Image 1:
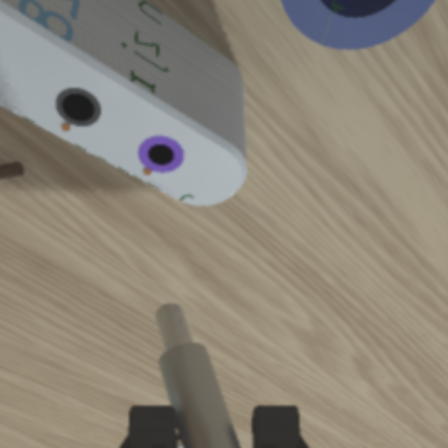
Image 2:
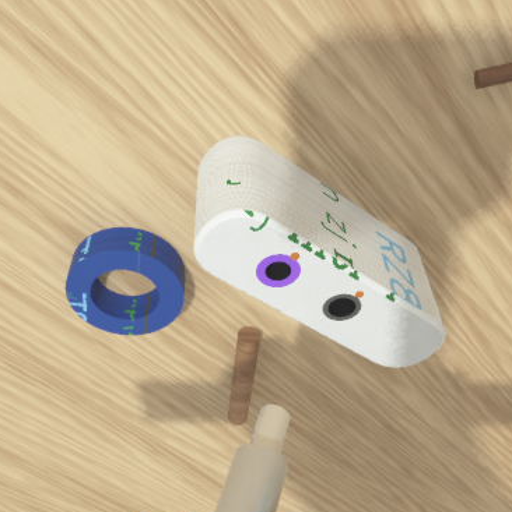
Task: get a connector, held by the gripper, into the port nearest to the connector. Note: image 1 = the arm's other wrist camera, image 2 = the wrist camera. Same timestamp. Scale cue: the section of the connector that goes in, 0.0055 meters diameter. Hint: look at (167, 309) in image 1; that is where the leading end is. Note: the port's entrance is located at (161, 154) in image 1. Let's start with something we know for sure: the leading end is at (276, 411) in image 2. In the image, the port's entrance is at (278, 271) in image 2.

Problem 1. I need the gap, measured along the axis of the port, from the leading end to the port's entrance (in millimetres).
40.6 mm

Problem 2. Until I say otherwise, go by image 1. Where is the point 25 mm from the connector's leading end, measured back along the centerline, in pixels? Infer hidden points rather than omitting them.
(204, 425)

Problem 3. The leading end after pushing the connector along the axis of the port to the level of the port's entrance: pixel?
(174, 161)

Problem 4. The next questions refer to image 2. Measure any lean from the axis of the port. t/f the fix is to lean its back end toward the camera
false

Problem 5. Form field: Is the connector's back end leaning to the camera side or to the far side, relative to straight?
The back end leans 4° to the camera side.

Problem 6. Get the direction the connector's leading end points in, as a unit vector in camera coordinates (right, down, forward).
[0.34, -0.66, 0.67]

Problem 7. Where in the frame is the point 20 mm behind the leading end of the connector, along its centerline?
(246, 507)

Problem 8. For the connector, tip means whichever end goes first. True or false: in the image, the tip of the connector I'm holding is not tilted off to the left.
True

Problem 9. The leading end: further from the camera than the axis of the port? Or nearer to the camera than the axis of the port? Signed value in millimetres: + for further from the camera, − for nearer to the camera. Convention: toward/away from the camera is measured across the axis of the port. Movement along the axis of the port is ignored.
-2.3

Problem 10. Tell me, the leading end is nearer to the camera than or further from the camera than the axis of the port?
nearer

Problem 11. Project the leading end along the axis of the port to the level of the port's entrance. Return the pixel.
(266, 264)
